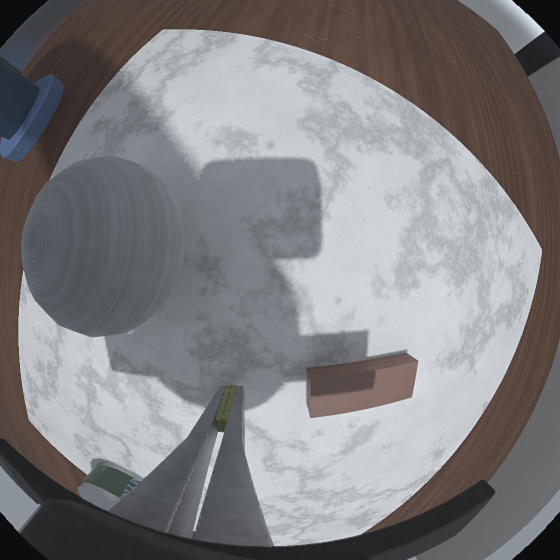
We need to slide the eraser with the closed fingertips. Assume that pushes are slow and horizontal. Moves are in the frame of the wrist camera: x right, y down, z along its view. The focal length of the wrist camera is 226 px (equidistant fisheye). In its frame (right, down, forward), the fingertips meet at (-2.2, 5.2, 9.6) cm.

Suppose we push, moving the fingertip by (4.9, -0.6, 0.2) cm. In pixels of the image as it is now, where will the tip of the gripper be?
(336, 378)

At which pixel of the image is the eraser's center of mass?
(363, 385)

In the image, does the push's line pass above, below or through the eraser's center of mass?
Above it

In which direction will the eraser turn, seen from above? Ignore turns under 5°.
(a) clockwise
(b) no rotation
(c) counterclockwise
a
